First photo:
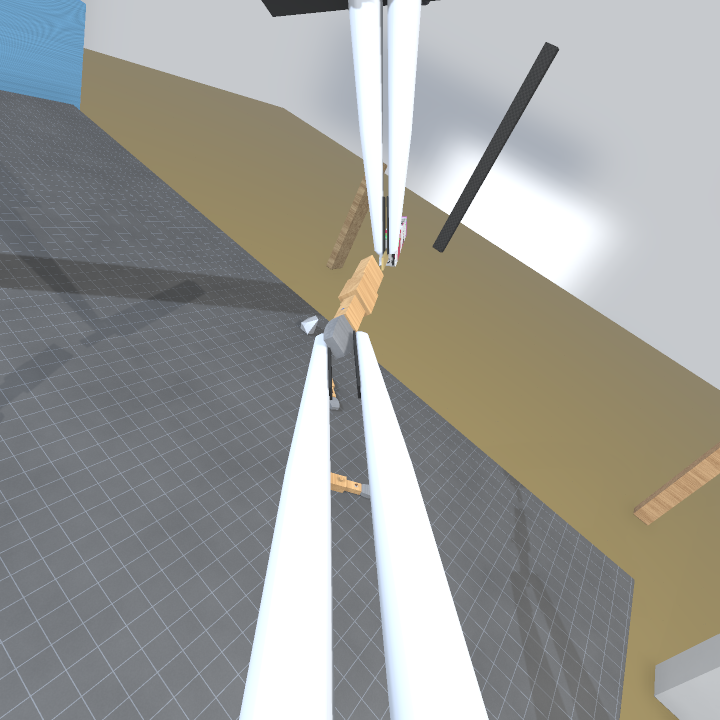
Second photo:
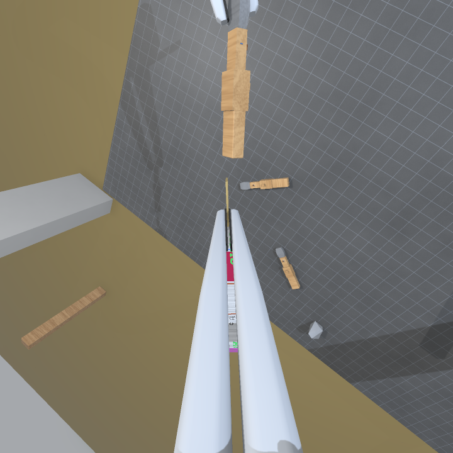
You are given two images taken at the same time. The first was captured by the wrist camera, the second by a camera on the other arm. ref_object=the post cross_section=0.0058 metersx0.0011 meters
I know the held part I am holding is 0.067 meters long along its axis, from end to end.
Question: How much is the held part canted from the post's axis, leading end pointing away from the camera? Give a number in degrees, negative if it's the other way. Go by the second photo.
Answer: -9.5
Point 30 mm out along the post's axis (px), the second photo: [224, 117]
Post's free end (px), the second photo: [226, 179]
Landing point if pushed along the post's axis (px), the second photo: [233, 180]
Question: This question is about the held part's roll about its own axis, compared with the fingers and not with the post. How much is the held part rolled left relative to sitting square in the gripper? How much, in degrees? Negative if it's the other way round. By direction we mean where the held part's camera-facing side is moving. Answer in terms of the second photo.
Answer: -29.1
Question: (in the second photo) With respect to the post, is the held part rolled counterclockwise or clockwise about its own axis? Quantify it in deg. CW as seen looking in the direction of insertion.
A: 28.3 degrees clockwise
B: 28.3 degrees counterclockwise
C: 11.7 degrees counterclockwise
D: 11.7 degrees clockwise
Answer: B
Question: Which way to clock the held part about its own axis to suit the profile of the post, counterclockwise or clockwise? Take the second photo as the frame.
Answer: Clockwise
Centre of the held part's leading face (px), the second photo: [232, 157]
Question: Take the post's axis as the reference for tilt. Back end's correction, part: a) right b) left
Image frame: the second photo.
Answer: b
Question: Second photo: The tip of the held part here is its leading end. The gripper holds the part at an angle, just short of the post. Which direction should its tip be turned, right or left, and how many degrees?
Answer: Right, 3.8 degrees
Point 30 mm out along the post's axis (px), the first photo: [375, 280]
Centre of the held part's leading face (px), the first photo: [372, 268]
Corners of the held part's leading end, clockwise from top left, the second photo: [222, 155], [232, 155], [243, 158], [232, 158]
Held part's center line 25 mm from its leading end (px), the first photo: [361, 292]
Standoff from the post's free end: 12 mm
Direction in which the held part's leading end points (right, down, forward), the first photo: [0.20, -0.56, 0.81]
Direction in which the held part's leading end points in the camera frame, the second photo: [-0.03, 0.94, 0.35]
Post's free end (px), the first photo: [382, 264]
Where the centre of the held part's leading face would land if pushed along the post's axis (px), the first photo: [375, 262]
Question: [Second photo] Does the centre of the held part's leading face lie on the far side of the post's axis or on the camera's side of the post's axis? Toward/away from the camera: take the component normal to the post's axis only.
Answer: Camera's side
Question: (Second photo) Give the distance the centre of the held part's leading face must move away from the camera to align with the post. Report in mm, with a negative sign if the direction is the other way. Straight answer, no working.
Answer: +1
